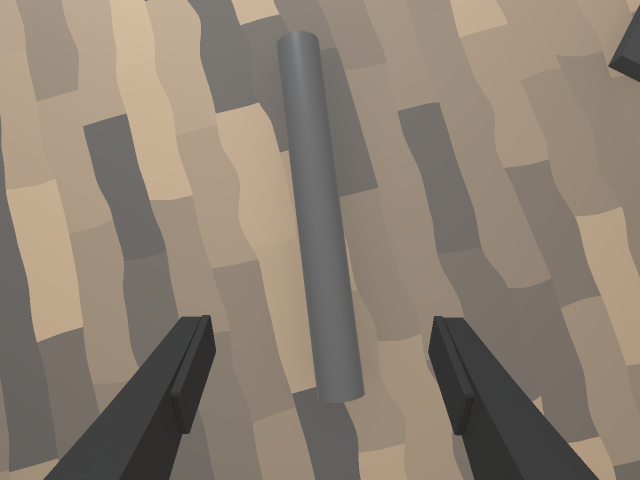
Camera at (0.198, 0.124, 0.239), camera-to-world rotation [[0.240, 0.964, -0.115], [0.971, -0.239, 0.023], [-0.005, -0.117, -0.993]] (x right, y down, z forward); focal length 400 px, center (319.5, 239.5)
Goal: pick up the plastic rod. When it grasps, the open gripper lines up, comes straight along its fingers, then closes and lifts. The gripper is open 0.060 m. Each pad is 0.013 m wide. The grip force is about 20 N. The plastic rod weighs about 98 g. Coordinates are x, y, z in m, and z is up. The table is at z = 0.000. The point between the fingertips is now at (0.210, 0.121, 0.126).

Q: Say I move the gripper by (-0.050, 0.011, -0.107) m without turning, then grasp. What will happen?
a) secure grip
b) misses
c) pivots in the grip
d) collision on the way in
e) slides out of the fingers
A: a
